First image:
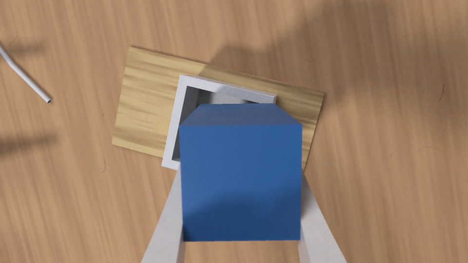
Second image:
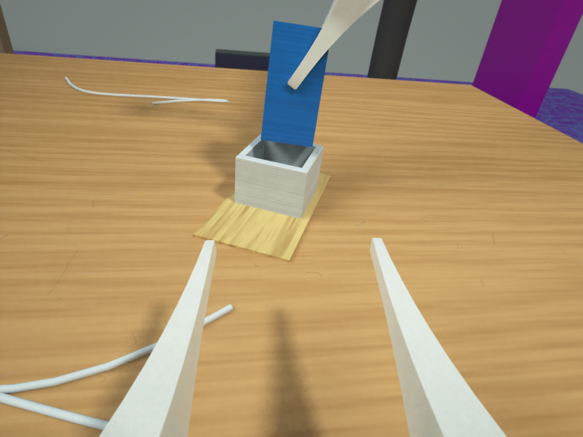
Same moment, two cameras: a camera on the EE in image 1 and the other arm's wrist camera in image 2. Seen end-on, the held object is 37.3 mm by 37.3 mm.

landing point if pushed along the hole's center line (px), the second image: (286, 144)
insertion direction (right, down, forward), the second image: [-0.09, 0.83, 0.55]

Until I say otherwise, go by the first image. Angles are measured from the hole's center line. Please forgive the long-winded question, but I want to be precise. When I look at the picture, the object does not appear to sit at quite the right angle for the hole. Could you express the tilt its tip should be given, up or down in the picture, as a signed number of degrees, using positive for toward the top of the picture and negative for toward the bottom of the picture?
-2°
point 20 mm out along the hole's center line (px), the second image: (284, 124)
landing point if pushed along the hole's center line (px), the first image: (239, 138)
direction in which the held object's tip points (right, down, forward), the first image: [-0.01, -0.16, 0.99]

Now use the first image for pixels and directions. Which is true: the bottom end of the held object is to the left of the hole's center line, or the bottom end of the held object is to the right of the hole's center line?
right

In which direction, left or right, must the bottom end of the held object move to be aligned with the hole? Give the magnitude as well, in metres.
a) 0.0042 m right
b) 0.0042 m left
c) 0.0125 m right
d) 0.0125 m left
d
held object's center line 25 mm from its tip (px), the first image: (238, 150)
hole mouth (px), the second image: (282, 150)
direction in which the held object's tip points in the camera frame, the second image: [-0.14, 0.90, 0.42]

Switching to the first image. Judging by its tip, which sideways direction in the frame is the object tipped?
Left

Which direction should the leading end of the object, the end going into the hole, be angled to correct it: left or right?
right
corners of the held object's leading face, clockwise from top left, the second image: (265, 129), (311, 136), (312, 147), (260, 139)
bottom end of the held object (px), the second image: (287, 137)
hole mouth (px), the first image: (215, 132)

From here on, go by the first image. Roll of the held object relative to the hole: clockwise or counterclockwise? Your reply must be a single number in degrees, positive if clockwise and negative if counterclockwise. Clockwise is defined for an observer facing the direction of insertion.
-14

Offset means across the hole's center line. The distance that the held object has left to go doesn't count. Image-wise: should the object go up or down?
Up

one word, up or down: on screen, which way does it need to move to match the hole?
up
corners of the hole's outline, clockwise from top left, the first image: (186, 85), (263, 103), (244, 179), (171, 159)
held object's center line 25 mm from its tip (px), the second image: (292, 103)
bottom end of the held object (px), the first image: (237, 139)
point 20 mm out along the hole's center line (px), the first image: (207, 138)
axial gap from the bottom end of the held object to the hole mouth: 0.0056 m
